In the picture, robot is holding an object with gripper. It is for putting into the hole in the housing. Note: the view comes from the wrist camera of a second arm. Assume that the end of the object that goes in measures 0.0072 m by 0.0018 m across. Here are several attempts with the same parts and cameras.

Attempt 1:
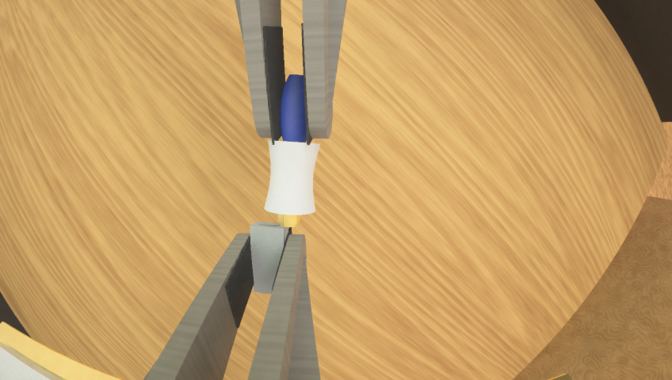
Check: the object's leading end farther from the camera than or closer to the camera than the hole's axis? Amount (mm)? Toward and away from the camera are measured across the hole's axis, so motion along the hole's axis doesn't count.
closer, 3.1 mm

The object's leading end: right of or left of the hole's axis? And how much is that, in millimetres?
right, 6.4 mm

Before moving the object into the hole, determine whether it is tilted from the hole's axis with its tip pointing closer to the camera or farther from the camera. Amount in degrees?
farther, 1°
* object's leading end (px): (289, 226)
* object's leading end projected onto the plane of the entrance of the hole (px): (289, 227)
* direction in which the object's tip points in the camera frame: [-0.08, 0.98, 0.16]
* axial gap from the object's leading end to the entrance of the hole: 0.3 mm

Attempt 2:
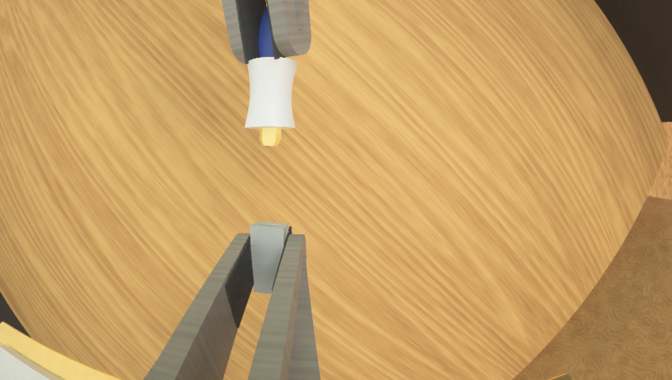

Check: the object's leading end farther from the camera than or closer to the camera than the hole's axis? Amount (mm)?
closer, 0.1 mm

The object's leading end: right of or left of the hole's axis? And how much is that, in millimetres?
right, 0.2 mm

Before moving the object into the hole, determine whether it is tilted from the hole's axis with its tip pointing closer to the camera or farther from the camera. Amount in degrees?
0°
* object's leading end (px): (269, 145)
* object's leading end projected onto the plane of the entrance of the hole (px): (269, 225)
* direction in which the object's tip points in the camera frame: [-0.03, 0.99, 0.15]
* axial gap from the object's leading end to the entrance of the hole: 25.6 mm

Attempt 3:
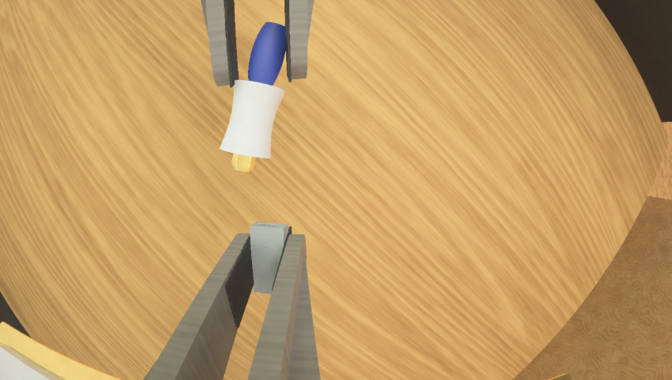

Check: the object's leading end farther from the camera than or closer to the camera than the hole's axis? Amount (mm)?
closer, 1.5 mm

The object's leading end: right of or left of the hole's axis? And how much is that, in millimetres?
left, 8.5 mm

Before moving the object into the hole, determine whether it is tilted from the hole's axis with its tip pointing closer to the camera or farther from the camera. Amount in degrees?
farther, 4°
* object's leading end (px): (241, 170)
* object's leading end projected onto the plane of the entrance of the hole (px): (243, 226)
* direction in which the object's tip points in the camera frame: [-0.22, 0.96, 0.15]
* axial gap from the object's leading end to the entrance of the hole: 17.8 mm

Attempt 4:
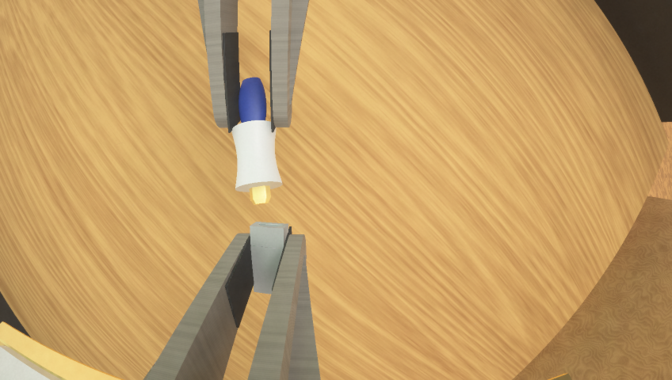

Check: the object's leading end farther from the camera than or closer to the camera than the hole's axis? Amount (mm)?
farther, 3.0 mm

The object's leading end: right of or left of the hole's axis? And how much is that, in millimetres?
left, 2.7 mm

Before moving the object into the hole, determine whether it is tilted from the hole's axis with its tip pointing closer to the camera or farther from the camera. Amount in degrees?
closer, 20°
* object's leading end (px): (260, 203)
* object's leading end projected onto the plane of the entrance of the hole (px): (261, 222)
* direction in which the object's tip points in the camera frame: [0.15, 0.98, -0.16]
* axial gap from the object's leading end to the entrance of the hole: 6.5 mm

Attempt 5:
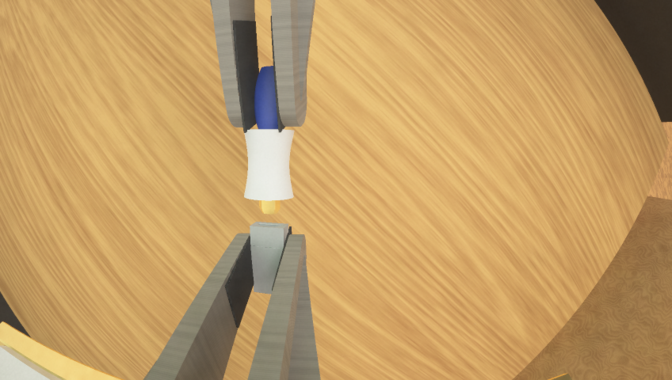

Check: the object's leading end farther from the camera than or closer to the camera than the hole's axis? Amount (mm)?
0.0 mm

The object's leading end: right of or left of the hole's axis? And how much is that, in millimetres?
0.0 mm

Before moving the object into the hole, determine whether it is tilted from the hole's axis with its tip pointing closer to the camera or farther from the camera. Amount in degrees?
0°
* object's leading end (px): (269, 213)
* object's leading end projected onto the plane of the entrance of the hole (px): (269, 224)
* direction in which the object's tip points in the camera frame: [-0.03, 0.99, 0.15]
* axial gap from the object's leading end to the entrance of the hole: 3.8 mm

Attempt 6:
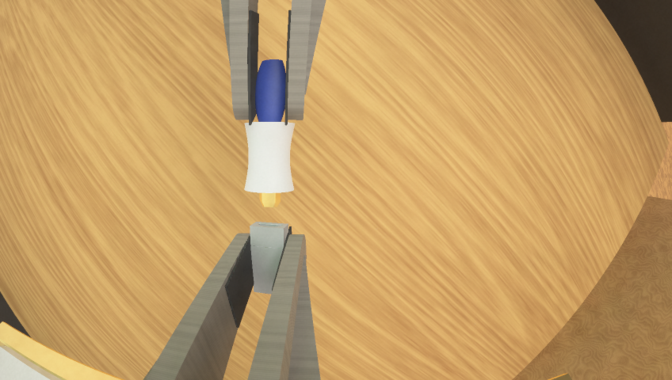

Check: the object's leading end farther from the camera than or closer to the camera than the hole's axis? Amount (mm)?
farther, 0.3 mm

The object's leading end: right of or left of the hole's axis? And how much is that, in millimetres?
right, 0.2 mm

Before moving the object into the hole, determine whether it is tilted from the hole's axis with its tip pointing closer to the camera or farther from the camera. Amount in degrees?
0°
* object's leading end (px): (269, 206)
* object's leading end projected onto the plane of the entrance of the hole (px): (269, 224)
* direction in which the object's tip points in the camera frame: [-0.03, 0.99, 0.15]
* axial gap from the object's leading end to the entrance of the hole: 6.0 mm

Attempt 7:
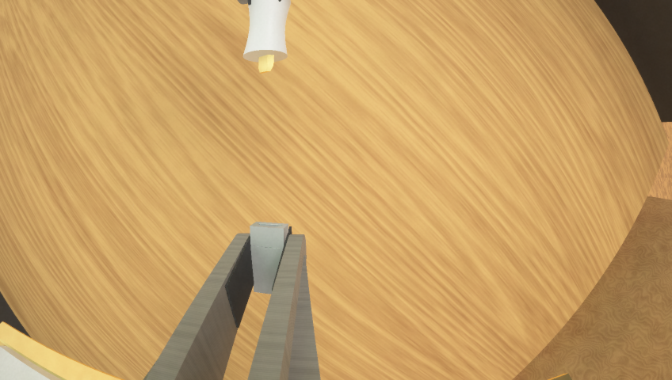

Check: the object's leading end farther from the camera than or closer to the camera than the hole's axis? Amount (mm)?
farther, 6.6 mm

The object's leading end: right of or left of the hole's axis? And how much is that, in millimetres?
left, 2.3 mm

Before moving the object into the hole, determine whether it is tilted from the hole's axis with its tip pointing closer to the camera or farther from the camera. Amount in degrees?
0°
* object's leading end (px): (264, 72)
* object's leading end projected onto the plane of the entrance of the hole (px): (262, 220)
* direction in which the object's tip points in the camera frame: [-0.03, 0.99, 0.15]
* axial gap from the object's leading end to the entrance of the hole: 50.8 mm

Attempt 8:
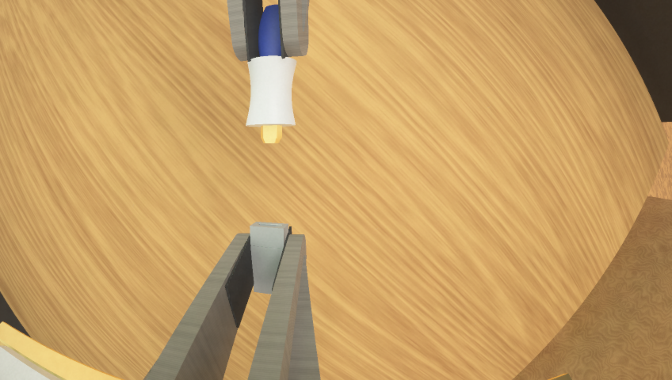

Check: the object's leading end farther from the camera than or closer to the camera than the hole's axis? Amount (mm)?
farther, 1.5 mm

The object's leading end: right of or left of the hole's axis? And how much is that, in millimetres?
right, 0.5 mm

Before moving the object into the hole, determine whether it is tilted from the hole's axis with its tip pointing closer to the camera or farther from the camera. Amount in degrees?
0°
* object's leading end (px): (270, 143)
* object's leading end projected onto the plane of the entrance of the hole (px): (270, 223)
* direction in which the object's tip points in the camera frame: [-0.01, 0.99, 0.15]
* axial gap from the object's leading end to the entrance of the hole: 26.4 mm
